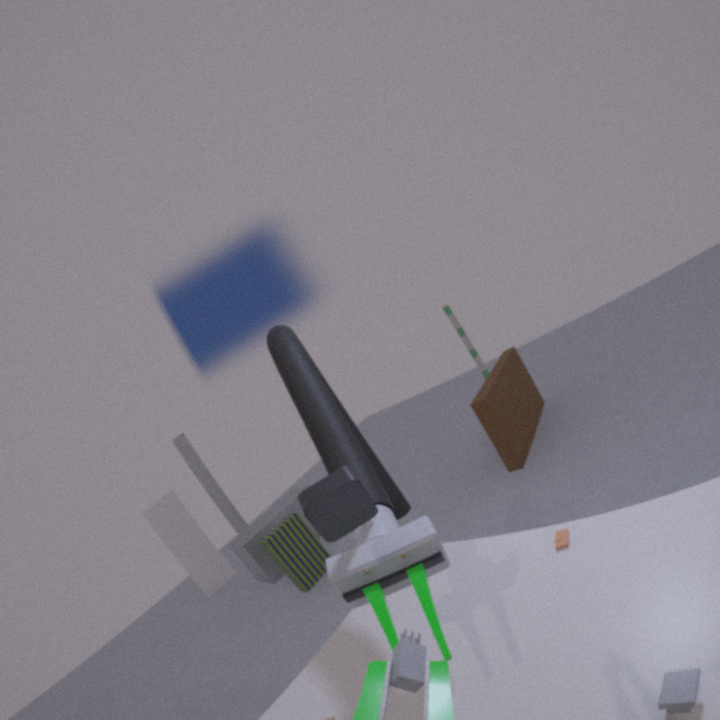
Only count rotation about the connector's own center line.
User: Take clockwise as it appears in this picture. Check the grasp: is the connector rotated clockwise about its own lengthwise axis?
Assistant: yes

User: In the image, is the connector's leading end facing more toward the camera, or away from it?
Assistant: away

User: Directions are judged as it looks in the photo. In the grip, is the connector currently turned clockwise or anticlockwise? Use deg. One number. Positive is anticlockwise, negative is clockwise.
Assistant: -27.6
